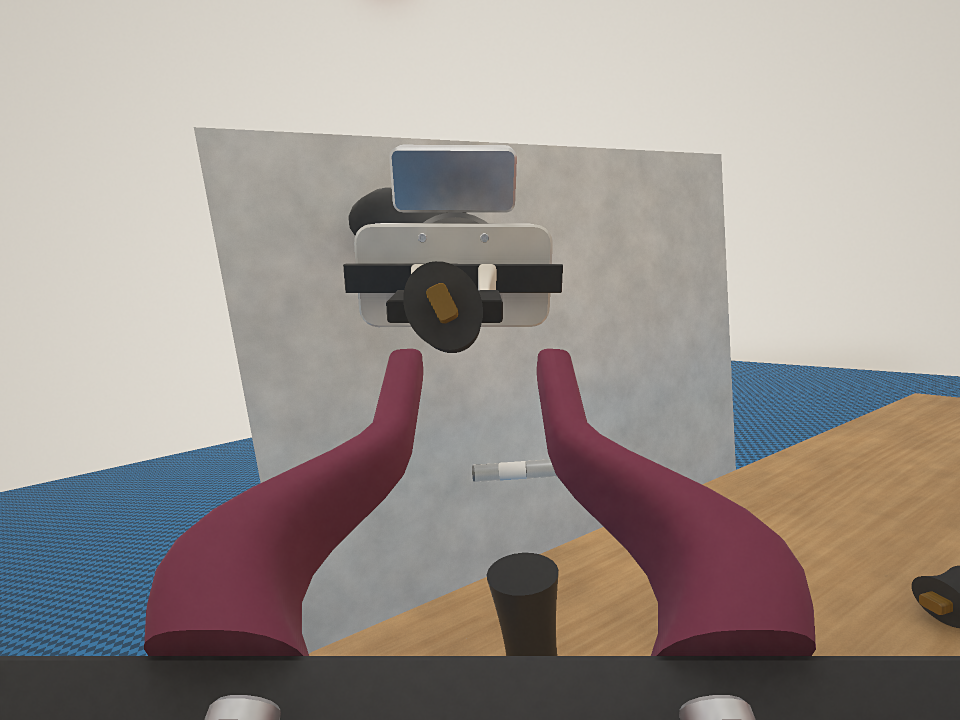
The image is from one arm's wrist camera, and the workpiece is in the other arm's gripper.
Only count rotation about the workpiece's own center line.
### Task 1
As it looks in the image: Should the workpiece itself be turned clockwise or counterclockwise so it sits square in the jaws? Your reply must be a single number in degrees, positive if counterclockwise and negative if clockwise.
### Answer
-26
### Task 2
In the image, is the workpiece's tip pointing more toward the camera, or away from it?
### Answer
toward
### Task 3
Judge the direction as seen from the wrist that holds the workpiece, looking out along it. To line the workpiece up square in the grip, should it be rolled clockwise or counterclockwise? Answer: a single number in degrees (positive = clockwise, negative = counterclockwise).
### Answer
-26
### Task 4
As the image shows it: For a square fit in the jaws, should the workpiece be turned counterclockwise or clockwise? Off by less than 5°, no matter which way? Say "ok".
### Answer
clockwise
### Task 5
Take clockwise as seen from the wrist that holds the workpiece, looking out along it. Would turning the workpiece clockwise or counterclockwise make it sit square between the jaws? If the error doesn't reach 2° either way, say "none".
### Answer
counterclockwise
